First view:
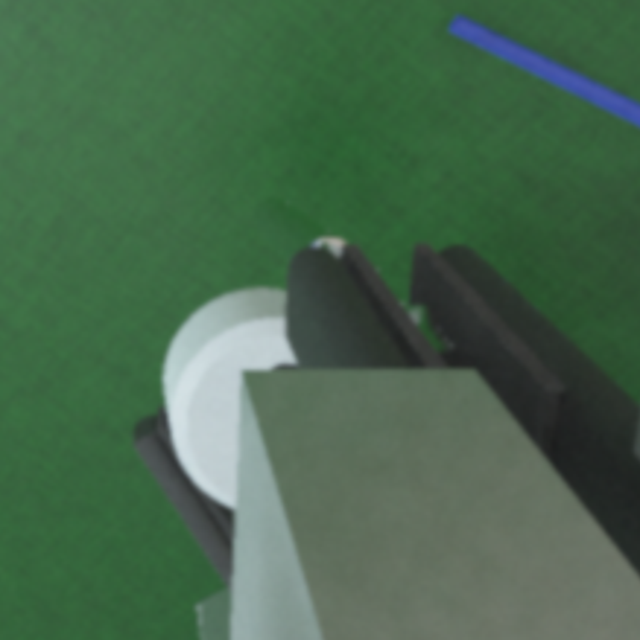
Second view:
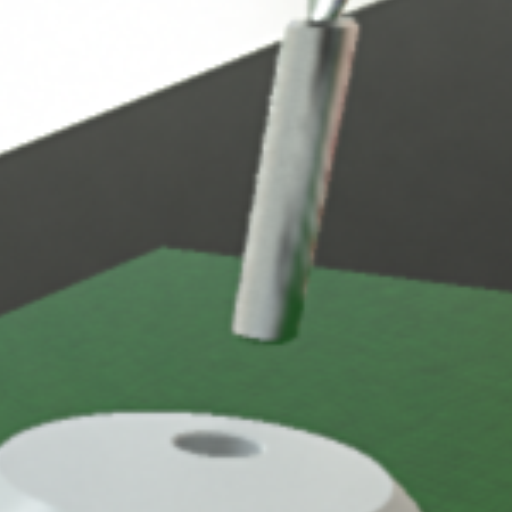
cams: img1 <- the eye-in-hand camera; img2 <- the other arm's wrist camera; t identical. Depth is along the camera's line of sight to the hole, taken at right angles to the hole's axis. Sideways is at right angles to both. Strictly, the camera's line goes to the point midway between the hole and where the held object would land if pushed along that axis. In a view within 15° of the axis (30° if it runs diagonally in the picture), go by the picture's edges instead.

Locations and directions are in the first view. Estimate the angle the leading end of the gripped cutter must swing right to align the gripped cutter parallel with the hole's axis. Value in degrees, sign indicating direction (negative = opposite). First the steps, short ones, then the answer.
Leading end at [272, 217]
50 mm back along its center line: [374, 301]
If it were straight, that would be at [347, 298]
The difference has a component of 27.5 px right
At about 9.01 px/mm, that's 27.5 / 9.01 = 3.1 mm
Its tail end leans asin(3.1 / 50) = 4° that way, so its leading end points left
Final answer: 4
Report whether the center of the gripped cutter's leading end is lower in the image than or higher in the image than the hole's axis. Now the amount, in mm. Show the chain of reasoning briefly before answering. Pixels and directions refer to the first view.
Leading end at [272, 217], hole at [286, 384]
Gap along the axis ≈ 3.2 mm
Pushed straight in, it lands at [269, 213]
Its miss has a component of 170.1 px toward the top of the picture
Scale that way ≈ 5.74 px/mm
Offset = 170.1 / 5.74 = 29.6 mm
Final answer: higher, 29.6 mm
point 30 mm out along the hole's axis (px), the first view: [324, 458]
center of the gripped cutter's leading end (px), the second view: [263, 337]
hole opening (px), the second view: [218, 443]
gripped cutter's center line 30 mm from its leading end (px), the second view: [317, 45]
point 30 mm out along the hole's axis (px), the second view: [256, 92]
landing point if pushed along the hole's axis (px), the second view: [260, 366]
